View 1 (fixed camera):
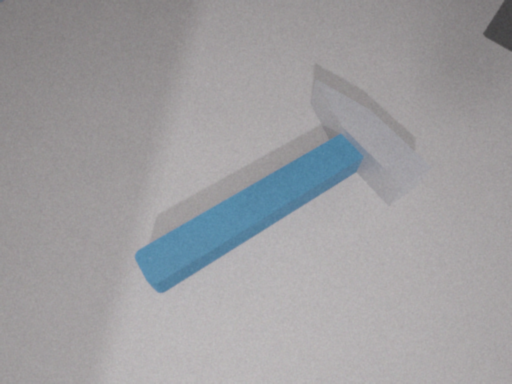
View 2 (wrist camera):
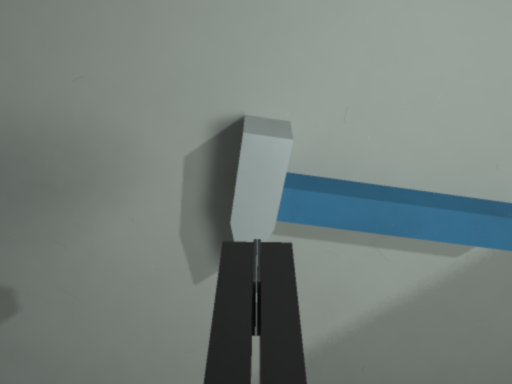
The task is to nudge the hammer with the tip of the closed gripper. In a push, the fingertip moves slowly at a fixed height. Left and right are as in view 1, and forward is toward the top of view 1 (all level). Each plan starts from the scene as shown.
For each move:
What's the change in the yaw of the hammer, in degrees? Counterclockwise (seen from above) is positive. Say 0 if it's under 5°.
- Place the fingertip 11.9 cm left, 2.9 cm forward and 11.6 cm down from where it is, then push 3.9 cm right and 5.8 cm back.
31
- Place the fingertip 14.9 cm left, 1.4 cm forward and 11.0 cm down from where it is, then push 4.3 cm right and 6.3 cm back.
24
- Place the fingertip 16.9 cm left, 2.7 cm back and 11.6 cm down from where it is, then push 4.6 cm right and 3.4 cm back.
20
